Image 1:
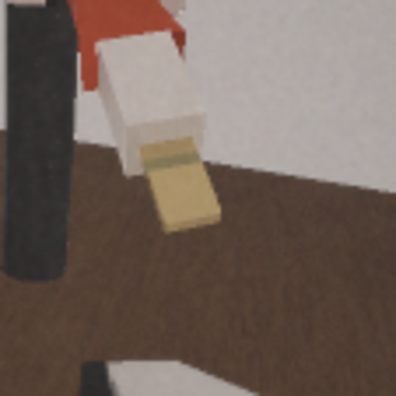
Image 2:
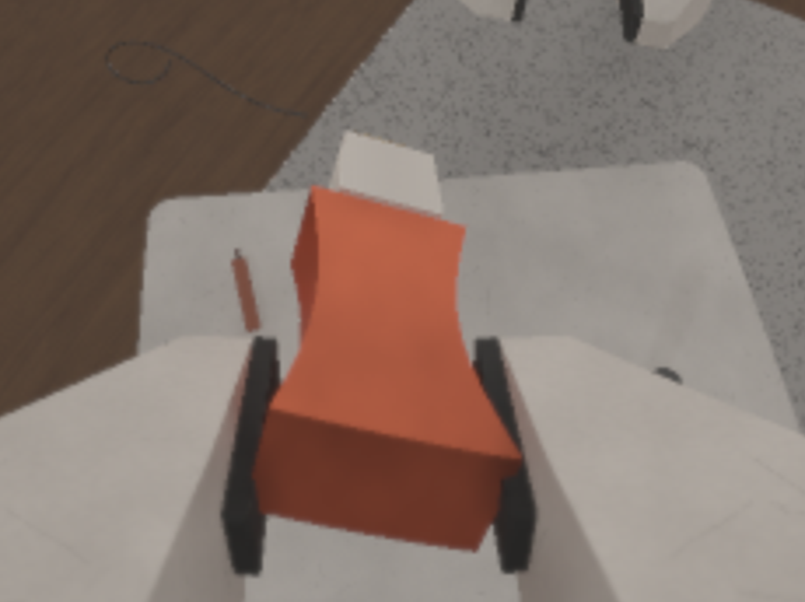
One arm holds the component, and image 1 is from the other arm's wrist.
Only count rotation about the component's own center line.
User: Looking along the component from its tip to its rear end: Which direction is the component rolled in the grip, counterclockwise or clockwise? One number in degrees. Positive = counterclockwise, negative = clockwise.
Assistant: +15.9
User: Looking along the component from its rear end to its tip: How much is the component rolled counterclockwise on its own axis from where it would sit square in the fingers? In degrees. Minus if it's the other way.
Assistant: -15.9
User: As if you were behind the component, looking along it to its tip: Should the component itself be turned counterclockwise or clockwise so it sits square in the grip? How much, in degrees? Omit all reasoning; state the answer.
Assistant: counterclockwise, 15.9 degrees
